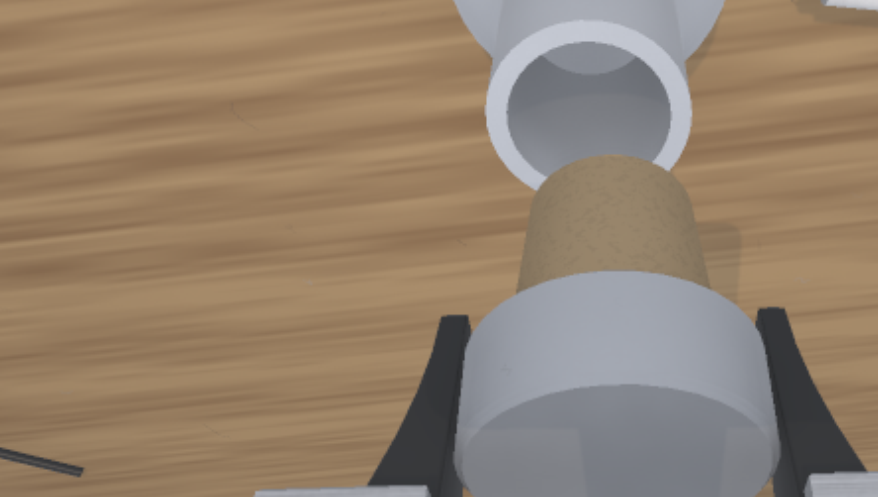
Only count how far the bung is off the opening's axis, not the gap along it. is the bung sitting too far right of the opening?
yes
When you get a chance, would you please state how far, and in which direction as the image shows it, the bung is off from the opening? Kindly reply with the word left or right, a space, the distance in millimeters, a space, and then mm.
right 3.2 mm
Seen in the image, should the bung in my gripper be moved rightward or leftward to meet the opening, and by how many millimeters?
Leftward, 3.2 mm
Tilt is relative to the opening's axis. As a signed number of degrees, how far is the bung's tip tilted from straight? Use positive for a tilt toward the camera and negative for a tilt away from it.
+7°
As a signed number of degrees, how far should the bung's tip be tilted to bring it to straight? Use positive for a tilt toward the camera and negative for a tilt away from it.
-7°
